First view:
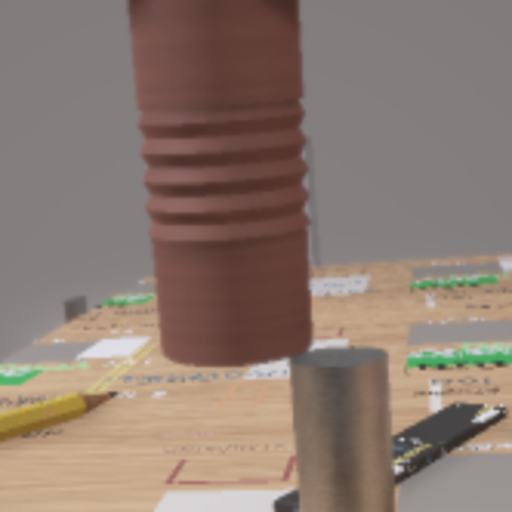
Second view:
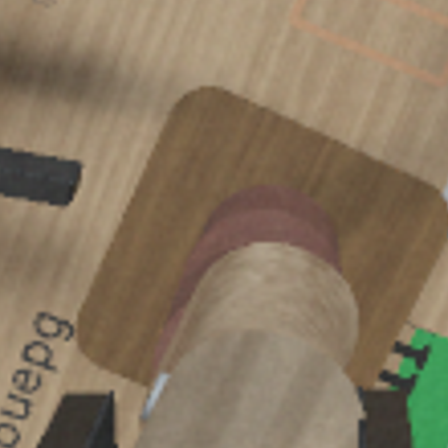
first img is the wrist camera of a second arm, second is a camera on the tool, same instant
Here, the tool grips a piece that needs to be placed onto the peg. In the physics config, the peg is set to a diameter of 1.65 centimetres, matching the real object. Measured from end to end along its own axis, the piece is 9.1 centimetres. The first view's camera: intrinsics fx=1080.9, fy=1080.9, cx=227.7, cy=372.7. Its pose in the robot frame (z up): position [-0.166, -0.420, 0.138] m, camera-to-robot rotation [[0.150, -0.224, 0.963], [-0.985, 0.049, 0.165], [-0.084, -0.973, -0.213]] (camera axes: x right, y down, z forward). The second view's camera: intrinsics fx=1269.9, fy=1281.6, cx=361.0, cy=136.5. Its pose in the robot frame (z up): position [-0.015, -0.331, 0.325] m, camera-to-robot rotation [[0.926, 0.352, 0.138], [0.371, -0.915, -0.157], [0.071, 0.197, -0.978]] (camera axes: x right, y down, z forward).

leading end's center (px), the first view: [237, 347]
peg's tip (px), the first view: [338, 356]
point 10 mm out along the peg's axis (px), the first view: [334, 296]
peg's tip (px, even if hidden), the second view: [245, 332]
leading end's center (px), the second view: [269, 252]
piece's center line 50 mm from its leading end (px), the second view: [251, 355]
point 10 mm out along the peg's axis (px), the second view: [244, 352]
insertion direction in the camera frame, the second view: [-0.07, -0.20, 0.98]
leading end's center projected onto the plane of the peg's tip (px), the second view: [269, 248]
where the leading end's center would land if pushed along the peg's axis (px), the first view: [238, 363]
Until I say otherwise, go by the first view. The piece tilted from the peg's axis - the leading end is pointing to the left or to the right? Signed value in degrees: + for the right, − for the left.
-1
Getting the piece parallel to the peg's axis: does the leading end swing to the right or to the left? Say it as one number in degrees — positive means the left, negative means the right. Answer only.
-1
